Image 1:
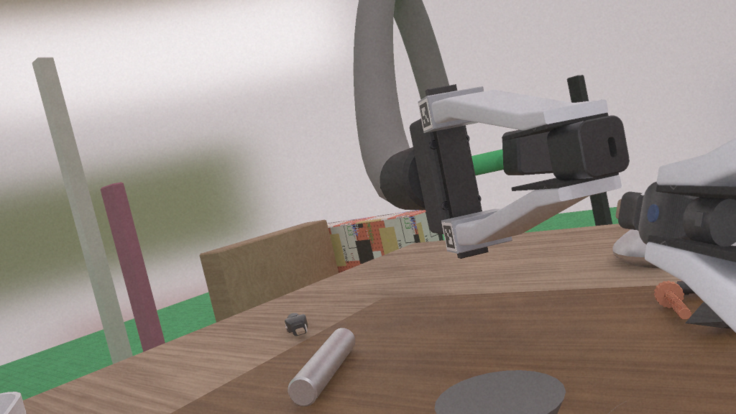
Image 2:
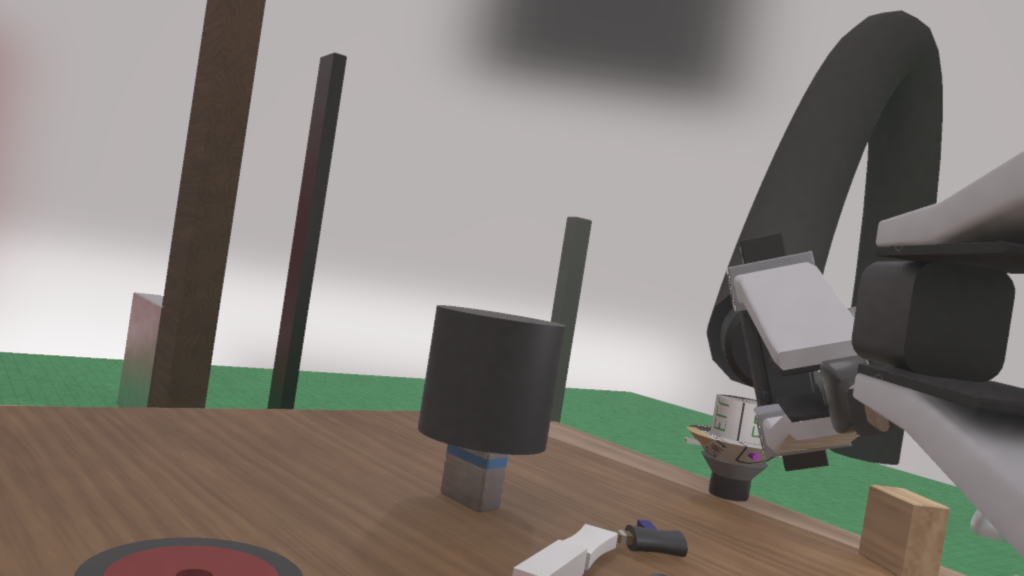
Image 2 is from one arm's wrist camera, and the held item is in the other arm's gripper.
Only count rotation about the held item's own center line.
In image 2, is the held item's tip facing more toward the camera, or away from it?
toward
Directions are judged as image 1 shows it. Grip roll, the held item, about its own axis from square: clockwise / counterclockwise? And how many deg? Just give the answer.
0°
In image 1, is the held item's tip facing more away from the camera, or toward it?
away
